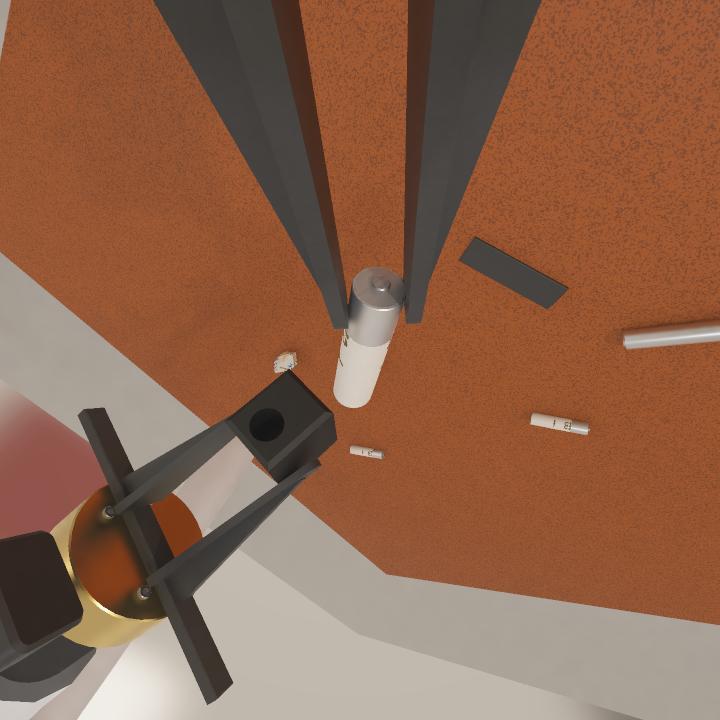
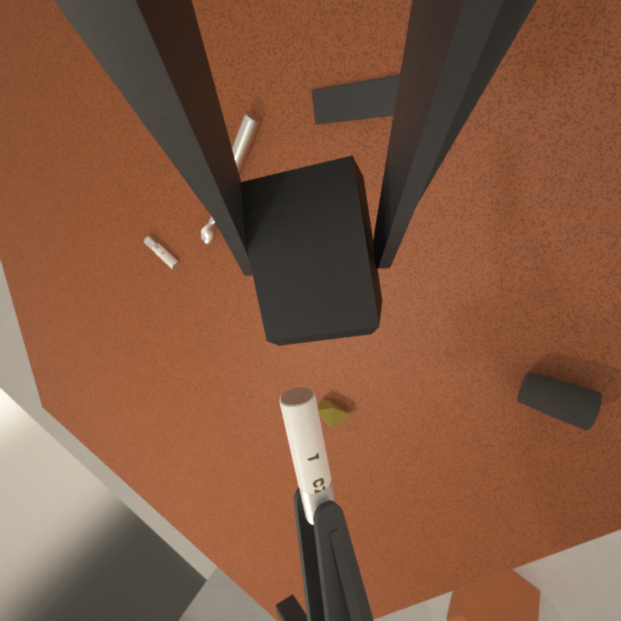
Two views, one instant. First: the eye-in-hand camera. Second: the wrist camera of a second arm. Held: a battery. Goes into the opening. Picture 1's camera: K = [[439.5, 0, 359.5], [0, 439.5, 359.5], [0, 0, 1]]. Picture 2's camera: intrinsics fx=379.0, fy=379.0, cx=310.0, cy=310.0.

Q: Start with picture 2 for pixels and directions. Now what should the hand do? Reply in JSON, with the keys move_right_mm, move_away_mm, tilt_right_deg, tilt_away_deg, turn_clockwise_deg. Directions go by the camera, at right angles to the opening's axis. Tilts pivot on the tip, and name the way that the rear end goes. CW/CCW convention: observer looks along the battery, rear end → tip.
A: {"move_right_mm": 11.2, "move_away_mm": -25.0, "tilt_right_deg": 0, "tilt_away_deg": -8, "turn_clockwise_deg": 0}
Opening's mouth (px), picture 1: [266, 424]
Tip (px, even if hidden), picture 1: [352, 390]
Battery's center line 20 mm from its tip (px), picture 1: [362, 353]
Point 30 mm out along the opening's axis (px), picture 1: [245, 388]
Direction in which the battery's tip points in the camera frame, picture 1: [-0.13, 0.50, 0.86]
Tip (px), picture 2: [296, 395]
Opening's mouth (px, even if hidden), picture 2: [330, 330]
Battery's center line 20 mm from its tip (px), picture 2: [308, 452]
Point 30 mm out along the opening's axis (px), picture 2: [353, 456]
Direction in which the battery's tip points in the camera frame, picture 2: [-0.17, -0.94, -0.31]
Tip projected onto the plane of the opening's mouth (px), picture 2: [281, 319]
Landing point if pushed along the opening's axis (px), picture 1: [353, 418]
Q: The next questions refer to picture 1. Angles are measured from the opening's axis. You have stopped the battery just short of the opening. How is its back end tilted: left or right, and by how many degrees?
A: Right, 8°
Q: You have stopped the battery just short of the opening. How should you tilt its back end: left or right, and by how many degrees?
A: Left, 8°
